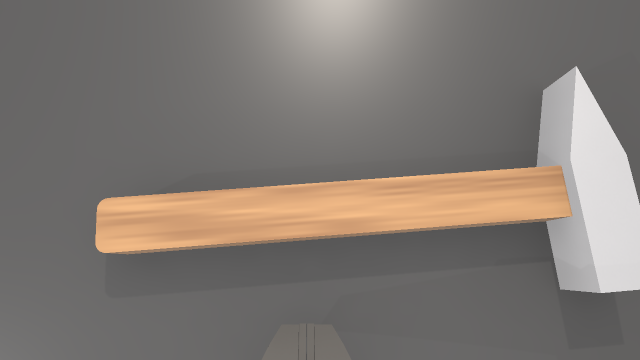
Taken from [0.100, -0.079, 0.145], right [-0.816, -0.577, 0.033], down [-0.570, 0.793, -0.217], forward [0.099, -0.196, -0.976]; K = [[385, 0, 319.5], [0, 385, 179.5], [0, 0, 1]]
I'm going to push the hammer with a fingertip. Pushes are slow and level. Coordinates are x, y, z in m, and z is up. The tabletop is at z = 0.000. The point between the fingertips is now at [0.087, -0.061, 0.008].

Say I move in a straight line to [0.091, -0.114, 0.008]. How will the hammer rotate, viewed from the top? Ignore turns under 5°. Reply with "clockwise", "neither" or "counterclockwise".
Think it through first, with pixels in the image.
The push goes from [306, 334] to [384, 199].
In the image, it goes mostly up.
The center of mass is at [556, 199].
The push's line passes left of the center of mass.
Pushing up, left of the center of mass, turns it clockwise.
Answer: clockwise

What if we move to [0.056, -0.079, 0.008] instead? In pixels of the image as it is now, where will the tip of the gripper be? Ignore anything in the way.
[414, 341]
